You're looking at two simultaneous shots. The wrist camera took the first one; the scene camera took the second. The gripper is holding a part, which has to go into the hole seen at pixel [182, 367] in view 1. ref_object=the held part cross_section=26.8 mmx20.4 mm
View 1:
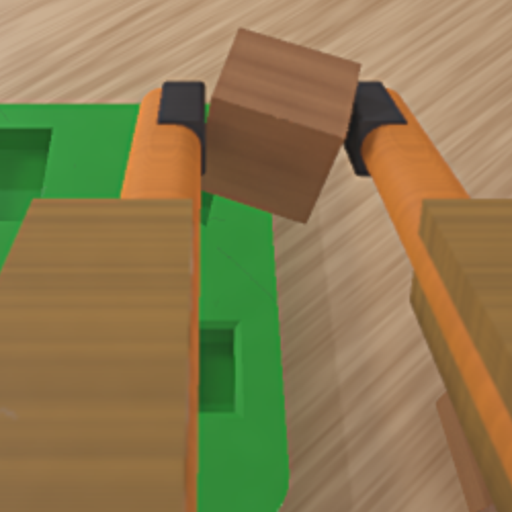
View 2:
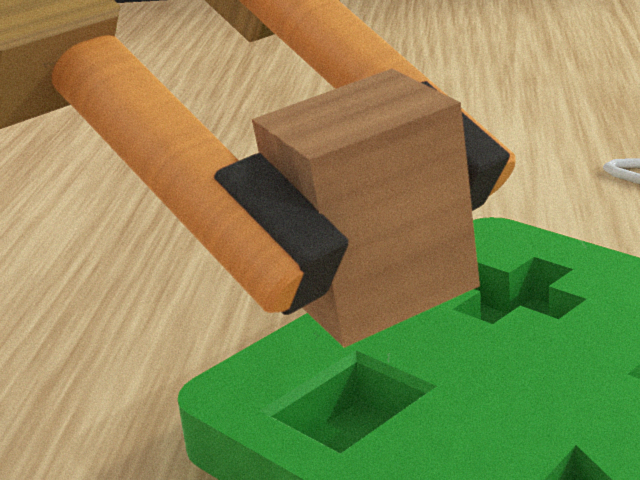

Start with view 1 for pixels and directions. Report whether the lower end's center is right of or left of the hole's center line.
right
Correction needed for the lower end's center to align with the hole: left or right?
left
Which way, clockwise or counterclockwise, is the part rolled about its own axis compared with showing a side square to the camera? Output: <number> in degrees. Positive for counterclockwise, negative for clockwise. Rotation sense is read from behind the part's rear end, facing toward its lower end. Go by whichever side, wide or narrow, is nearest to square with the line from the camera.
0
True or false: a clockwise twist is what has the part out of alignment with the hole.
True
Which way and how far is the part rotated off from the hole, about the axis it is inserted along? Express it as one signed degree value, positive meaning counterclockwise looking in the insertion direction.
-17°
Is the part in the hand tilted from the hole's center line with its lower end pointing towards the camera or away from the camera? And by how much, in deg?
0 deg
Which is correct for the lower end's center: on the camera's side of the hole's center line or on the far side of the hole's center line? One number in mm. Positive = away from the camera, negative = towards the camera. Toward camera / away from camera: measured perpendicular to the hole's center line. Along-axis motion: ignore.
32.1
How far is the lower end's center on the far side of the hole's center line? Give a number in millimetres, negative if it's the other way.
32.1
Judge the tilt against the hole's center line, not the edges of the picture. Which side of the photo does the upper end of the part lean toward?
The right.
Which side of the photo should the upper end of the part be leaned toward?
The left.
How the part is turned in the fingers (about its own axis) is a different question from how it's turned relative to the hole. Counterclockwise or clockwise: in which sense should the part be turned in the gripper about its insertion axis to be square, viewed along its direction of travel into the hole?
Counterclockwise
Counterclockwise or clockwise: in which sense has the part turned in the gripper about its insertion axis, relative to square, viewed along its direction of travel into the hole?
Clockwise
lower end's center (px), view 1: (260, 171)
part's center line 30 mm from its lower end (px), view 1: (284, 93)
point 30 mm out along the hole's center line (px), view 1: (179, 325)
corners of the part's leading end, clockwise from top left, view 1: (219, 122), (323, 155), (306, 225), (194, 188)
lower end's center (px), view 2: (382, 290)
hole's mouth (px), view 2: (348, 398)
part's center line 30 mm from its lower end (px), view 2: (357, 135)
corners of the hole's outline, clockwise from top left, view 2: (270, 410), (356, 355), (426, 386), (339, 446)
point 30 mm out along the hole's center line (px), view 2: (337, 279)
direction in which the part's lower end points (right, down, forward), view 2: [0.16, 0.85, 0.50]
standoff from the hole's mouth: 46.1 mm
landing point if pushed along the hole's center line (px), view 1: (250, 256)
